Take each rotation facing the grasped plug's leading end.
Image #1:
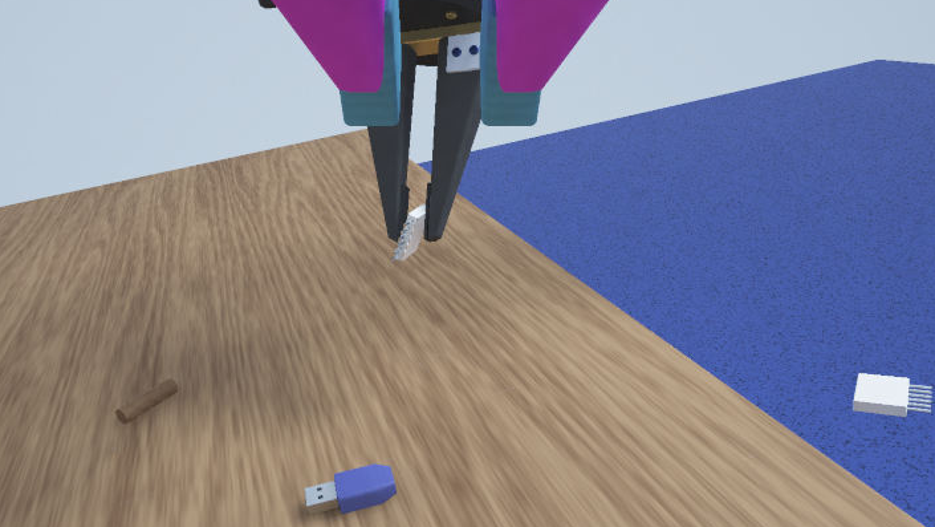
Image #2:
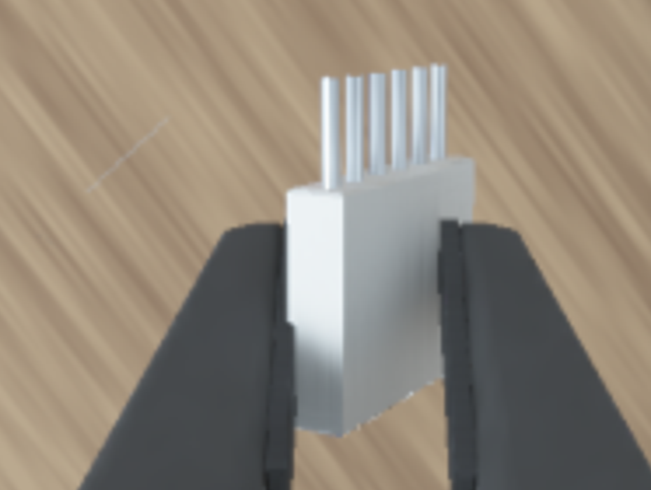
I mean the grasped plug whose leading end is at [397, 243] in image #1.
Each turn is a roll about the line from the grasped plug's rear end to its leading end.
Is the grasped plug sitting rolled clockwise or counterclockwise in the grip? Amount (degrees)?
clockwise, 29 degrees

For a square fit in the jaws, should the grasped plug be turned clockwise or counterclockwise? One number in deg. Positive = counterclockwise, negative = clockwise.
29
